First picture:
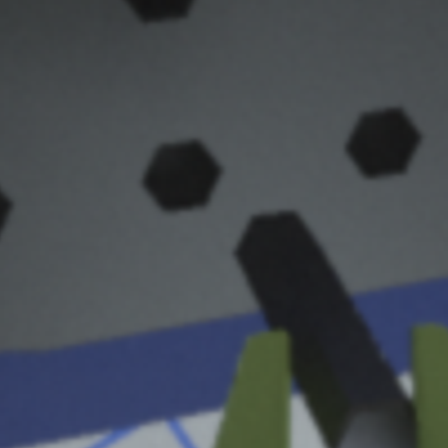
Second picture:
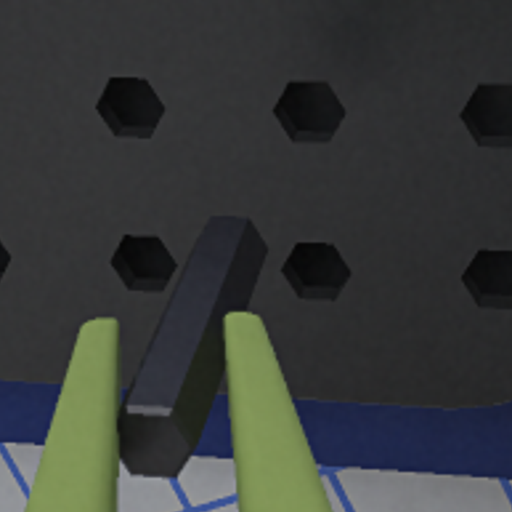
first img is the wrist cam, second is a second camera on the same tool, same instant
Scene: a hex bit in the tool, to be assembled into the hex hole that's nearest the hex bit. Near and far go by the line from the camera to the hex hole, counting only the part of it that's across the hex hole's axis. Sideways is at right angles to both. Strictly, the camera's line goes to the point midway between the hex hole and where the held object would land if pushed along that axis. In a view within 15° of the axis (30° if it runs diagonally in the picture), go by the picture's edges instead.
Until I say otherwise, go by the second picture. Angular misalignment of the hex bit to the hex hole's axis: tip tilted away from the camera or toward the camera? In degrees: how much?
1° away

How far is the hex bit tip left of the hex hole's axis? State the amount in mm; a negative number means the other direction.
1.0

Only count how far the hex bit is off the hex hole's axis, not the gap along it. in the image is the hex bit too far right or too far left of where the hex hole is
too far left

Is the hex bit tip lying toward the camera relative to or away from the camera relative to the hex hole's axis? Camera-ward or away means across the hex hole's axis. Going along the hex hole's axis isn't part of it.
Away

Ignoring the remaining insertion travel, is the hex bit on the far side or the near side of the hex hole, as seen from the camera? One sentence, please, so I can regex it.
It is on the far side.

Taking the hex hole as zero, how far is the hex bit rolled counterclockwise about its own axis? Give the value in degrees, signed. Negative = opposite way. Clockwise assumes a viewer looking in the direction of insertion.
-2

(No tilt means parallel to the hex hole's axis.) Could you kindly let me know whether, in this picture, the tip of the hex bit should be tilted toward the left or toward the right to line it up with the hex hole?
The tip should be tilted toward the right.

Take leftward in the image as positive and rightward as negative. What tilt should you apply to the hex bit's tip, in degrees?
-2°
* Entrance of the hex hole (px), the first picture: [182, 176]
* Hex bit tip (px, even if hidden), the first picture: [275, 245]
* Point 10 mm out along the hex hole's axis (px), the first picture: [203, 213]
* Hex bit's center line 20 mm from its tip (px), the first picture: [329, 348]
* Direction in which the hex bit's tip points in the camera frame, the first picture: [-0.24, -0.33, 0.91]
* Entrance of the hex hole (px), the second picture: [309, 112]
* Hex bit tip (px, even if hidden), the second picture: [231, 244]
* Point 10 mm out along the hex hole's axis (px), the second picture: [292, 147]
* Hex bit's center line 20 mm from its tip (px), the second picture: [190, 347]
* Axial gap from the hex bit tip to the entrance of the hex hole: 26.8 mm
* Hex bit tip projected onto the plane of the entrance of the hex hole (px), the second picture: [285, 138]
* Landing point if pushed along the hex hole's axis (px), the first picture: [207, 141]

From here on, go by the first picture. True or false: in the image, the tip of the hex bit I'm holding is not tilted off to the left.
True

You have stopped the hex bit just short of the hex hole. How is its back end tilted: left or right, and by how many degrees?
Left, 2°

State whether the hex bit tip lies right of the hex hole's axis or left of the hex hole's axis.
Right

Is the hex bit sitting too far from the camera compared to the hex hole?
No

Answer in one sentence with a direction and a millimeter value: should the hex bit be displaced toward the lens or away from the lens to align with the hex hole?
It should be displaced 1.7 mm away from the lens.
